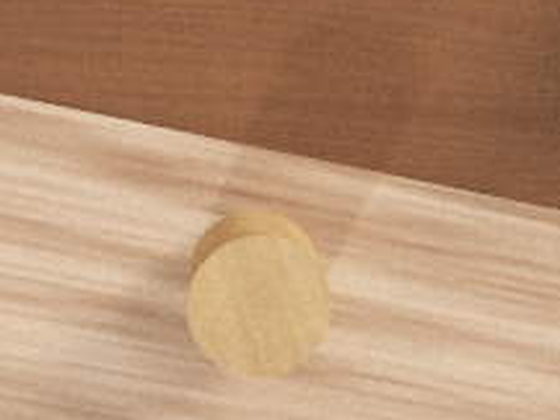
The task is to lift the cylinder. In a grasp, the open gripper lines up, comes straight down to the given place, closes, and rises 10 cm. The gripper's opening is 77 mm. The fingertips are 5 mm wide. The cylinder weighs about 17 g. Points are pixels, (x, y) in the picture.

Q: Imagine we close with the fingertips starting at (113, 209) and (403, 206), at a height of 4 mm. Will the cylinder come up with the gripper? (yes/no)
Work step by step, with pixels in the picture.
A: Way in: clear.
The fingers overlap it by 25 mm from their tips.
They only catch its edge, so the first finger pushes it aside.
Answer: no
